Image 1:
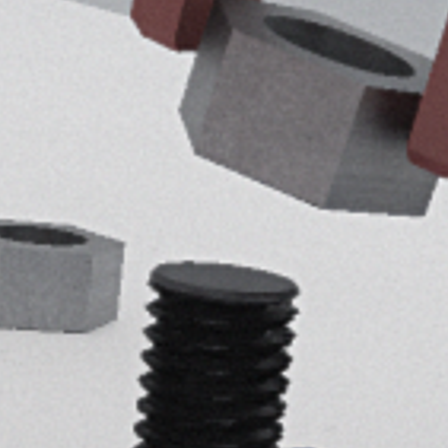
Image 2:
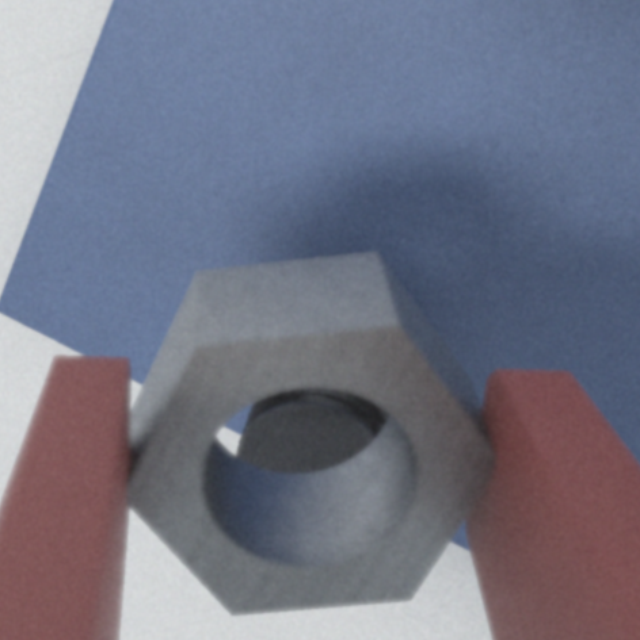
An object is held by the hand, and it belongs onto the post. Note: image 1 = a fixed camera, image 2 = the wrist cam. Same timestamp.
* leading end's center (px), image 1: [299, 165]
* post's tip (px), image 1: [226, 276]
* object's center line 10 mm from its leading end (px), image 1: [329, 78]
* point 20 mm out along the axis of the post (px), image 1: [247, 80]
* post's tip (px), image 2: [309, 473]
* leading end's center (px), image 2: [298, 393]
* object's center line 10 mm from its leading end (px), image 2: [306, 455]
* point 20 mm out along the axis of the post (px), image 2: [272, 592]
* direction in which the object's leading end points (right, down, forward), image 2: [0.02, -0.50, 0.86]
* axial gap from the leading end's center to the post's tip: 10 mm
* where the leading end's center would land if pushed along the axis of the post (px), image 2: [316, 342]
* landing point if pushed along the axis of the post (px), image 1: [288, 261]
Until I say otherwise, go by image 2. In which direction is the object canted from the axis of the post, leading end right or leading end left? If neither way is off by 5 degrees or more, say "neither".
left
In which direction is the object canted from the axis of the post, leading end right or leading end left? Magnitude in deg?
left, 13 degrees
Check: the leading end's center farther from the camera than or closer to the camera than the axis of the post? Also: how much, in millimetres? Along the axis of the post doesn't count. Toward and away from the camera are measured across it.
closer, 14 mm
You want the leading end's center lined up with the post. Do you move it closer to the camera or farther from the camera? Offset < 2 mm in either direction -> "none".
farther
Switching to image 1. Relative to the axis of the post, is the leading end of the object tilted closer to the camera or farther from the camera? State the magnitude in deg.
farther, 7 degrees
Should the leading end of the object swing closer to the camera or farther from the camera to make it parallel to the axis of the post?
closer
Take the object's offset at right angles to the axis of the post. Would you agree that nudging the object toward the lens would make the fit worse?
No
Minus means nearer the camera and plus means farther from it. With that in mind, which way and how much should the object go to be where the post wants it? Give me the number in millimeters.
-13 mm
